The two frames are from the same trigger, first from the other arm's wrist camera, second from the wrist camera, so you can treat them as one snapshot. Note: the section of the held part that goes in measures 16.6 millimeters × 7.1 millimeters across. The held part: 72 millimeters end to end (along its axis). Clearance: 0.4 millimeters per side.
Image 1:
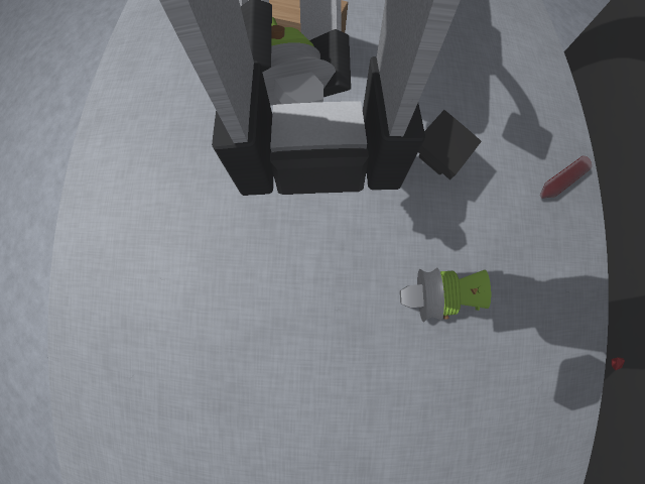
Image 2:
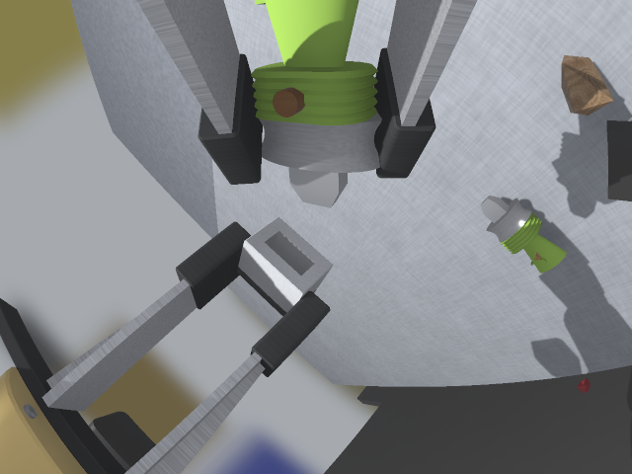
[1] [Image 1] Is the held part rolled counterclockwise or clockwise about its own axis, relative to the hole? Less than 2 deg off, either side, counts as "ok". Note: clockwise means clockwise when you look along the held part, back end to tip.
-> Counterclockwise
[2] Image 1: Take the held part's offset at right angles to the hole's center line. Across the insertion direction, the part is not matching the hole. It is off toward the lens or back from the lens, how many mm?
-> Back from the lens, 10.5 mm.
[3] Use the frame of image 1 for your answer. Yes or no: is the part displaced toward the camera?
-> No
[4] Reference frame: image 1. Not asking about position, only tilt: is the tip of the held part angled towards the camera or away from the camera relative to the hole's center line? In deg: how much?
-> Towards, 1 deg
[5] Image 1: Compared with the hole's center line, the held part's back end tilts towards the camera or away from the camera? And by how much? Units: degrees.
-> Away, 1 deg
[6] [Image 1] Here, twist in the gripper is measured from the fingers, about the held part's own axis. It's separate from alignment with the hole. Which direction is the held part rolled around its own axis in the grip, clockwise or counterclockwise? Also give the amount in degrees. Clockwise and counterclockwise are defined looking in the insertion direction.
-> Clockwise, 27 deg
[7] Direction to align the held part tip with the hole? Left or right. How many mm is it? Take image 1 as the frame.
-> Right, 2.0 mm
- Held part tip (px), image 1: (311, 105)
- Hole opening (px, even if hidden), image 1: (317, 120)
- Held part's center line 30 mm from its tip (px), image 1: (280, 66)
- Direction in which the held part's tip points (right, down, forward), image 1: [0.47, 0.81, -0.35]
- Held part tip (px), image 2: (319, 201)
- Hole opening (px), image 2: (289, 252)
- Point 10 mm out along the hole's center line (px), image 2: (297, 235)
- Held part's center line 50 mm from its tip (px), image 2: (312, 42)
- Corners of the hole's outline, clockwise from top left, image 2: (264, 242), (279, 230), (315, 263), (301, 275)
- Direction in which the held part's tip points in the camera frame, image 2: [0.04, 0.80, 0.60]
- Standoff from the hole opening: 17.5 mm
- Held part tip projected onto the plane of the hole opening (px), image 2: (304, 233)
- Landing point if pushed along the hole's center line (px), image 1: (312, 140)
